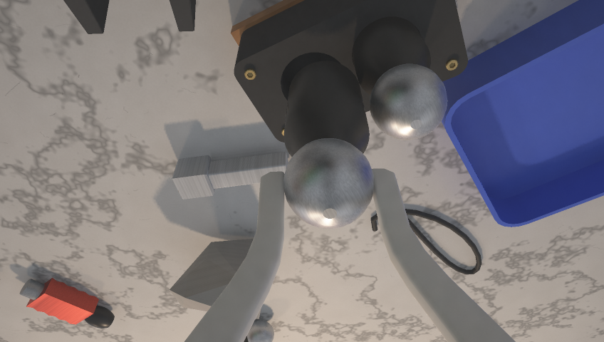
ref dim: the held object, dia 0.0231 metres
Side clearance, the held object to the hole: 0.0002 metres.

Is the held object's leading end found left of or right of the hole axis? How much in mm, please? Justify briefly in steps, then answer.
Leading end at [324, 94], hole at [313, 83]
Gap along the axis ≈ 13.1 mm
Pushed straight in, it lands at [322, 75]
Its miss has a component of 9.0 px right
Scale that way ≈ 2.86 px/mm
Offset = 9.0 / 2.86 = 3.1 mm
Final answer: Right, 3.1 mm
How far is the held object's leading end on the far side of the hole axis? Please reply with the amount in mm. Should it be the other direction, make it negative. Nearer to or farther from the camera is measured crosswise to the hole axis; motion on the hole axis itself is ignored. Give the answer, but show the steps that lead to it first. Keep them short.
Leading end at [324, 94], hole at [313, 83]
Gap along the axis ≈ 13.1 mm
Pushed straight in, it lands at [322, 75]
Its miss has a component of 7.4 px toward the camera
Scale that way ≈ 2.55 px/mm
Offset = 7.4 / 2.55 = 2.9 mm
Final answer: -2.9
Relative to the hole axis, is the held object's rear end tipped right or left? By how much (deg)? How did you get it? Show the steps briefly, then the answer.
Leading end at [324, 94]
50 mm back along its center line: [329, 193]
If it were straight, that would be at [338, 209]
The difference has a component of 8.1 px left
At about 4.42 px/mm, that's 8.1 / 4.42 = 1.8 mm
Its rear end leans asin(1.8 / 50) = 2° that way, so its leading end points right
Final answer: Left, 2 degrees
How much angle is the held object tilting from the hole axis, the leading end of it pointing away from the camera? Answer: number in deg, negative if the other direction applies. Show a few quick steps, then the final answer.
If it were straight, the held object would be seen about 32° from end-on
It's seen about 25° from end-on
Its rear end leans 32 - 25 = 7° toward the camera, so its leading end points away from the camera
Final answer: +7
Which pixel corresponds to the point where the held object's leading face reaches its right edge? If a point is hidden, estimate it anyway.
[358, 91]
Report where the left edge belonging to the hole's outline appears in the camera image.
[281, 87]
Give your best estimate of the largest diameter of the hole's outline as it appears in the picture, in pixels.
66 px
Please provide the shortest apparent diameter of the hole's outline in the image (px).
59 px
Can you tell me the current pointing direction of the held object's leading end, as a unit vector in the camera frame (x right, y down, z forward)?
[0.02, -0.59, 0.81]
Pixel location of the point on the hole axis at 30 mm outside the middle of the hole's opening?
[318, 134]
